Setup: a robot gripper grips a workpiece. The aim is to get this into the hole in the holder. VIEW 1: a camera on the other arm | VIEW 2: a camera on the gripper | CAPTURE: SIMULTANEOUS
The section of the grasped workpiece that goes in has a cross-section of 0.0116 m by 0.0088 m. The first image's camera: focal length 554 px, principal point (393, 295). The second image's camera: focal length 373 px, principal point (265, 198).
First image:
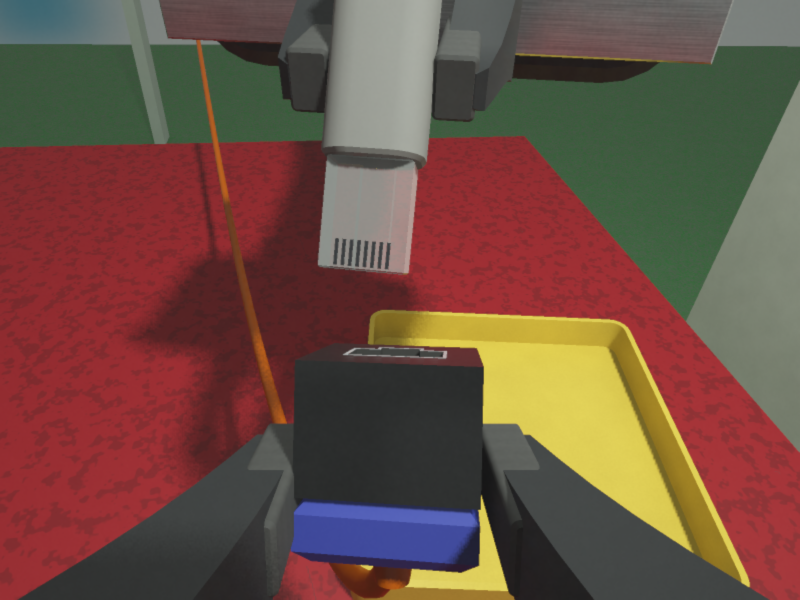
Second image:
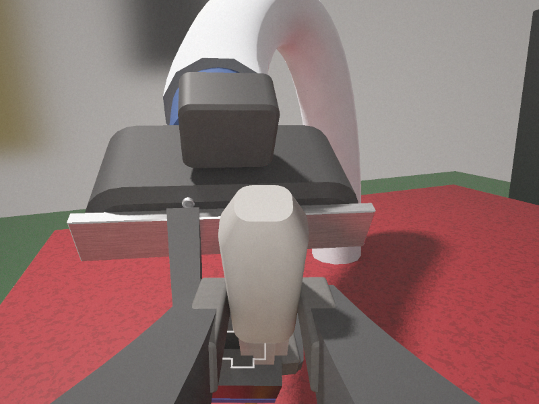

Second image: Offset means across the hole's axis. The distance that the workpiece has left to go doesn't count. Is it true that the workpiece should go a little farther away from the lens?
Yes

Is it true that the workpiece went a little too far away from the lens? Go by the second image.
No

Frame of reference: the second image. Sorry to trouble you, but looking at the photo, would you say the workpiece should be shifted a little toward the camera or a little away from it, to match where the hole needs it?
away

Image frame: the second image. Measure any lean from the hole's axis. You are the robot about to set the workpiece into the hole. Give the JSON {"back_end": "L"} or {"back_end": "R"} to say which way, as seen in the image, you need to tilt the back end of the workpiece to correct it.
{"back_end": "R"}

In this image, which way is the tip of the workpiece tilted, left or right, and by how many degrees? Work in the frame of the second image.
Right, 4 degrees

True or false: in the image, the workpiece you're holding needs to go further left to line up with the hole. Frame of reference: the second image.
True

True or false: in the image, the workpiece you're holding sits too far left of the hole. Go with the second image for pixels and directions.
False

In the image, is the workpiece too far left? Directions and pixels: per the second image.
No
